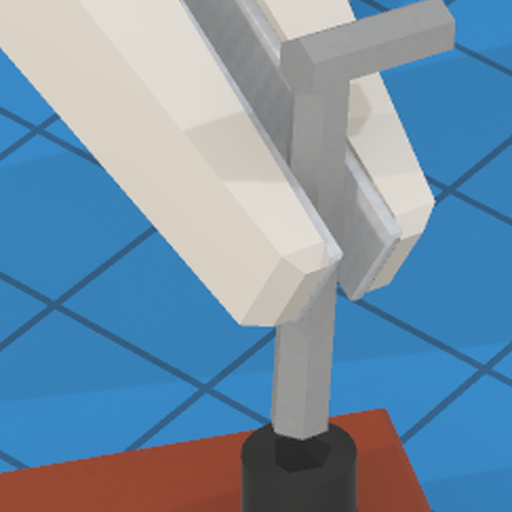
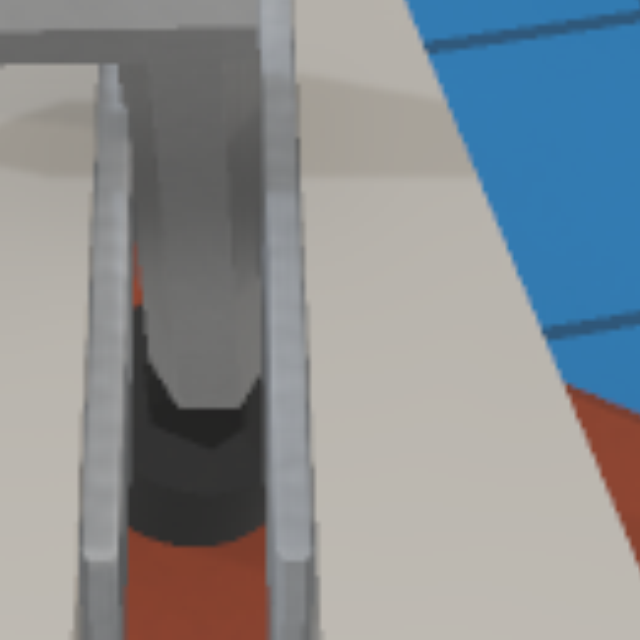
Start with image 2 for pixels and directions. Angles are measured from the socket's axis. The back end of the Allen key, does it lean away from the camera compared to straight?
No

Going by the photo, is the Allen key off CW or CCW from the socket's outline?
It's off 23° CCW.

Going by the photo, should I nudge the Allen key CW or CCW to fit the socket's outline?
Nudge it 23° CW.

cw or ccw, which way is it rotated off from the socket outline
ccw

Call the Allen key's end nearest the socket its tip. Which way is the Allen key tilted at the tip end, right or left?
Right
